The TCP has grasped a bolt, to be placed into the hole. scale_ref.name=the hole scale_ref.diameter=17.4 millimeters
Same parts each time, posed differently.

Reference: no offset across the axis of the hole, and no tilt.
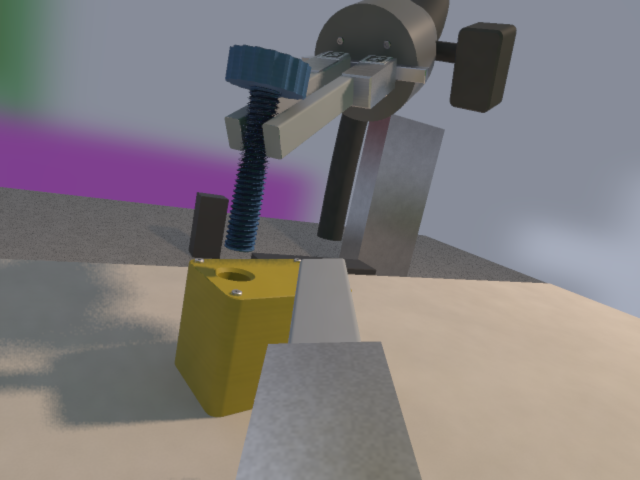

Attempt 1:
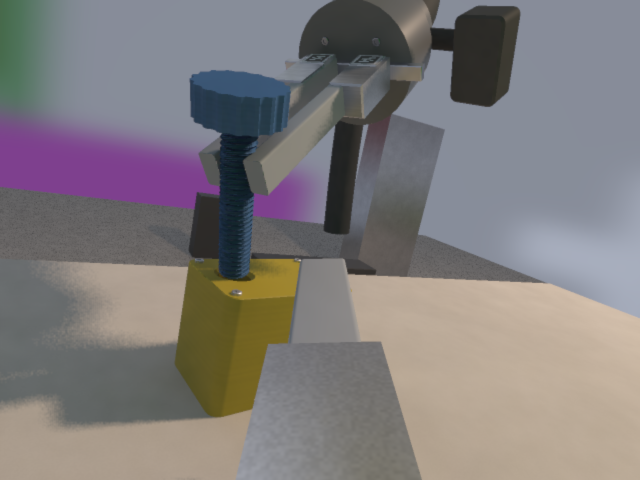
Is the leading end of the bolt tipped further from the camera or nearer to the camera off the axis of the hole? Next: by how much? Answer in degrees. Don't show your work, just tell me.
21° further
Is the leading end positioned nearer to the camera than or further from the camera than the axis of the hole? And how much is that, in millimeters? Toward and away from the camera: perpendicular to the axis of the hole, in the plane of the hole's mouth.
2.3 mm nearer
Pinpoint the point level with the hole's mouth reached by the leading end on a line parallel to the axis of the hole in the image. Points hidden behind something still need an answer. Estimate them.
(233, 275)
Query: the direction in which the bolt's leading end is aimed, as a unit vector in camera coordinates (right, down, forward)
[-0.15, 0.82, 0.55]

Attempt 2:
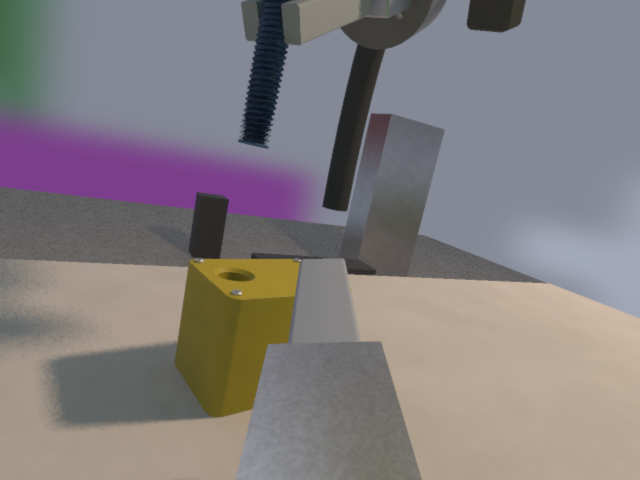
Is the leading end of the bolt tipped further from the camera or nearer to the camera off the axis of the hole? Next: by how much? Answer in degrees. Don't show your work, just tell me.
2° nearer
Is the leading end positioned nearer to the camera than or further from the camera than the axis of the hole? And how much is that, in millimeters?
1.3 mm further
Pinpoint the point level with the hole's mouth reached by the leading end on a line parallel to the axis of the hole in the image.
(231, 272)
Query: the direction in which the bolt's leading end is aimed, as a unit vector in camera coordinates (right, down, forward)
[-0.21, 0.96, 0.17]

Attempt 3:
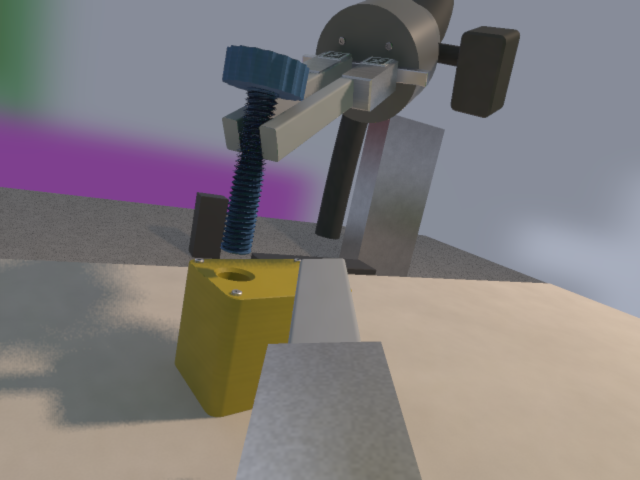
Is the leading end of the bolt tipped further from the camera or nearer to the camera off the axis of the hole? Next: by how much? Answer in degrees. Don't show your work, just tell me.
0°
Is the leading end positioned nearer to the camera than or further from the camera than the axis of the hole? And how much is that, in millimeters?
2.0 mm nearer
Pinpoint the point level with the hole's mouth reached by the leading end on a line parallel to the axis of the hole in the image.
(231, 274)
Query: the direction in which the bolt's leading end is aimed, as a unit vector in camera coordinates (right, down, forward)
[-0.21, 0.96, 0.20]

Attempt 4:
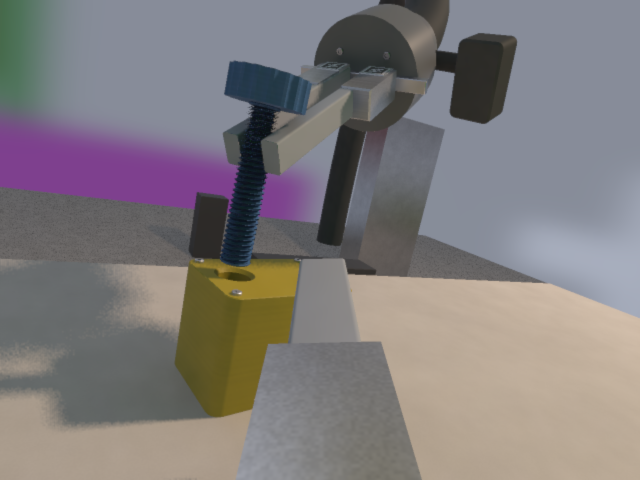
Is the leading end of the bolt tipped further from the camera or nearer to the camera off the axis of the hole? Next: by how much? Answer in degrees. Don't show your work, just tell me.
2° further
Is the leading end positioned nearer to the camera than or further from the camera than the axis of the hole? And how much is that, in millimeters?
1.6 mm nearer
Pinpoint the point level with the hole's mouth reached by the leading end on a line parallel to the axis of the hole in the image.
(232, 274)
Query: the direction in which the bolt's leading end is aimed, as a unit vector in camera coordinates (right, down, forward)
[-0.23, 0.95, 0.22]

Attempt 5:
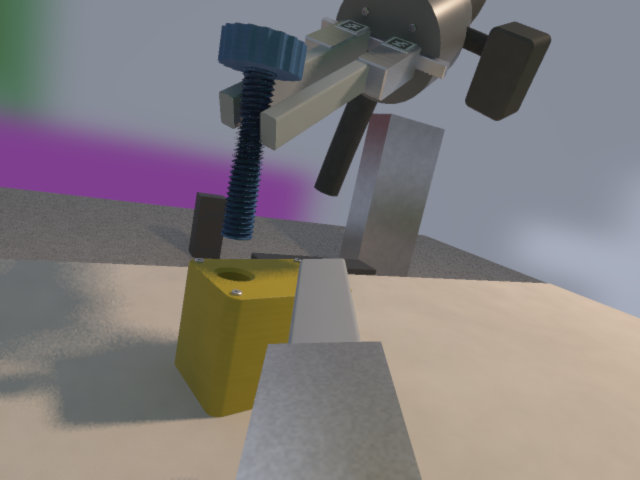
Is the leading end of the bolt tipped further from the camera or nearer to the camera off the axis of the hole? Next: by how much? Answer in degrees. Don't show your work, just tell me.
1° further
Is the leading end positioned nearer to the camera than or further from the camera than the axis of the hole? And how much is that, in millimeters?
4.6 mm nearer
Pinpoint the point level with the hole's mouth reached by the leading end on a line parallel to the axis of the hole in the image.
(230, 276)
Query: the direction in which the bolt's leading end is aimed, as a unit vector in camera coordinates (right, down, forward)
[-0.18, 0.96, 0.21]

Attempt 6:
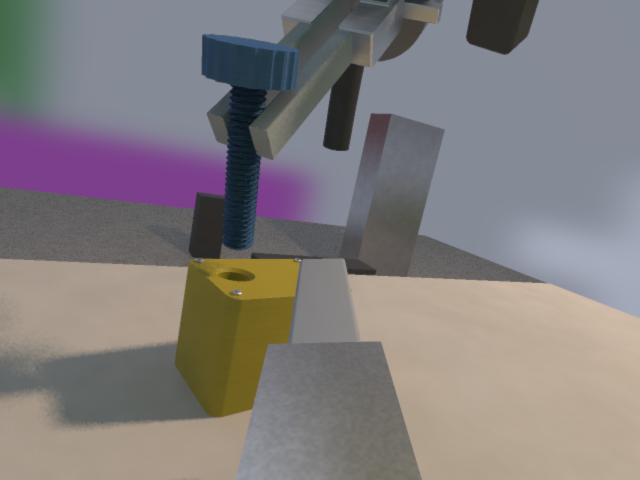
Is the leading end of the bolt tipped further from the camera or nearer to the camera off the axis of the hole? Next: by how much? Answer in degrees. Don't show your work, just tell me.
17° further
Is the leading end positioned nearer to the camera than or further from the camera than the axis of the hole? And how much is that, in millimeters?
1.4 mm nearer
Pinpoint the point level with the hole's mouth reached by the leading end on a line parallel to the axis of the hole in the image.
(232, 274)
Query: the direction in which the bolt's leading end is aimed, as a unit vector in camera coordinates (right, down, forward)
[-0.16, 0.86, 0.48]

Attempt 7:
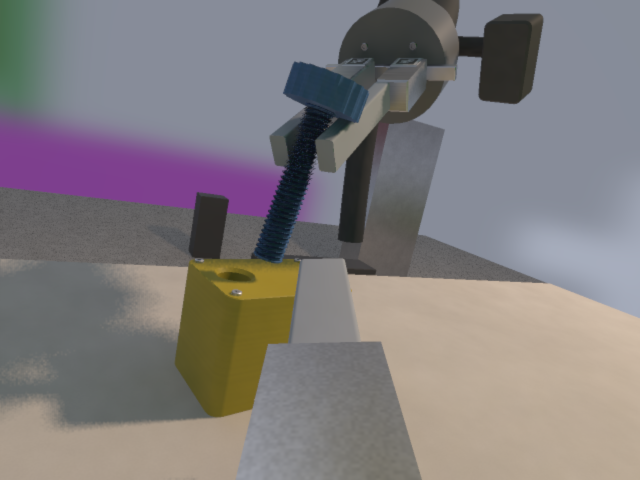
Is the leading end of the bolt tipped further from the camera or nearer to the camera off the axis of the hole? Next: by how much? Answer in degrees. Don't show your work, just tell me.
1° further
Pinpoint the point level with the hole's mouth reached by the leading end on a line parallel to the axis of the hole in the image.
(263, 279)
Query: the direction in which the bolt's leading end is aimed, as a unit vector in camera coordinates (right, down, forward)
[-0.35, 0.92, 0.20]
